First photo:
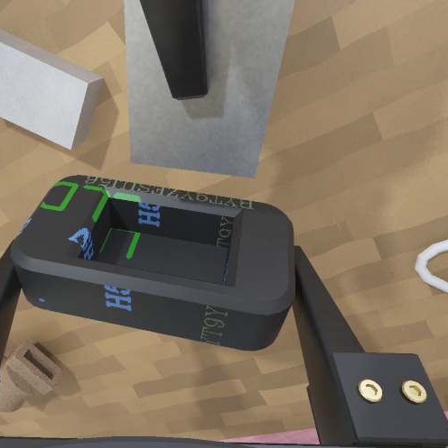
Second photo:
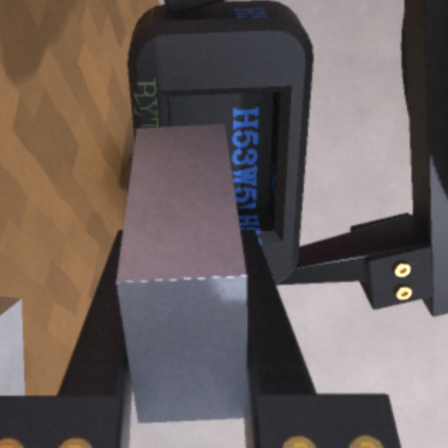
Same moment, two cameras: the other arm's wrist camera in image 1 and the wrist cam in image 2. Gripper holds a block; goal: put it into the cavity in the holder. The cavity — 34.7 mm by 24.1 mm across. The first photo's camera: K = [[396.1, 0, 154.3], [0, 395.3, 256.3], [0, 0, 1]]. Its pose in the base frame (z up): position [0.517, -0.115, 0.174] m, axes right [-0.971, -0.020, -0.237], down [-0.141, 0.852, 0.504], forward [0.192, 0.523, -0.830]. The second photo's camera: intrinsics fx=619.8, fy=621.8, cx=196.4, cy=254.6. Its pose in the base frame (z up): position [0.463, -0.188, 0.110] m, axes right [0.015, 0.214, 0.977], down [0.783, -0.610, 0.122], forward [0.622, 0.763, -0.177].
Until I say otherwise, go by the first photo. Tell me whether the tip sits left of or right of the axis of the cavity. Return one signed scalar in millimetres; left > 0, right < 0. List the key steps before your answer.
Tip at (196, 151), cavity at (160, 230)
Gap along the axis ≈ 17.8 mm
Pushed straight in, it lands at (189, 212)
Its miss has a component of 27.0 px right
Scale that way ≈ 3.95 px/mm
Offset = 27.0 / 3.95 = 6.8 mm
Answer: -6.8
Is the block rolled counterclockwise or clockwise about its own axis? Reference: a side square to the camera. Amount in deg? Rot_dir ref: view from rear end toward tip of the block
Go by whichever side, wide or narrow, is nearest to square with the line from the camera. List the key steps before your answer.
Across its tip, its midline runs from (139, 144) to (256, 158)
Square to the camera, that would run from (138, 147) to (256, 155)
So it's rolled about 5° clockwise
Answer: clockwise, 5°
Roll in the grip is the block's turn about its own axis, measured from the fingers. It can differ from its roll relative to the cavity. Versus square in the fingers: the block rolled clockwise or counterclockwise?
counterclockwise
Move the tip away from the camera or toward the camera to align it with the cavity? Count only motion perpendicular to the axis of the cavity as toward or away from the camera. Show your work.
The first photo: tip at (196, 151), cavity at (160, 230)
The second photo: tip at (184, 189), cavity at (224, 172)
Let g be the gap along the axis, d the offset away from the first photo's camera, and s the offset to the right in the first photo
s ≈ 6.8 mm
In the first photo it looks 18.4 mm out along the axis: 0.75 g + 0.67 d - 0.03 s = 18.4
In the second photo it looks -8.2 mm across the axis (right is positive): -1.0 d - 0.03 s = -8.2
Solving: g = 17.7 mm, d = 8.0 mm
Answer: toward
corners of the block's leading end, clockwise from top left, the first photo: (146, 128), (257, 140), (254, 178), (130, 163)
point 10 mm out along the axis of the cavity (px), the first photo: (162, 197)
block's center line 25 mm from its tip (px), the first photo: (207, 29)
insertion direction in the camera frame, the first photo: [-0.02, 0.70, 0.71]
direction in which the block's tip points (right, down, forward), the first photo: [-0.01, 0.70, 0.71]
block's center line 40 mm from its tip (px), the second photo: (186, 328)
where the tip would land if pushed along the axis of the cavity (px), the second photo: (184, 150)
